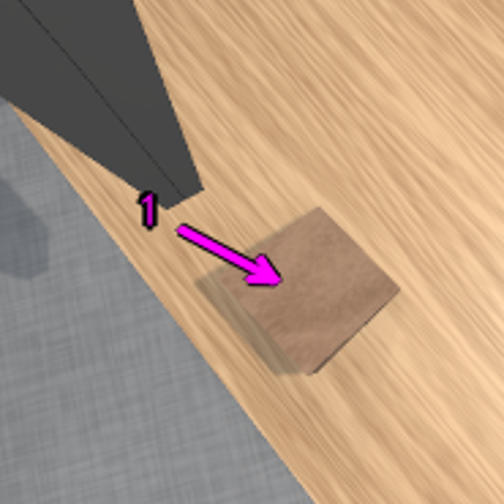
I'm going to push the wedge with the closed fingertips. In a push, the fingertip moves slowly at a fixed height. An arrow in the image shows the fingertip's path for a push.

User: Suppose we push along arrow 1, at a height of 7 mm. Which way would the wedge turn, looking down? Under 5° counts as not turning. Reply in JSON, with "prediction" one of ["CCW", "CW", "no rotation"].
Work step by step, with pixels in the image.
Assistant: The push goes from [182, 229] to [274, 279].
In the image, it goes mostly right.
The center of mass is at [304, 296].
The push's line passes through the center of mass.
Pushing right, through the center of mass, slides it with almost no turn.
Answer: {"prediction": "no rotation"}
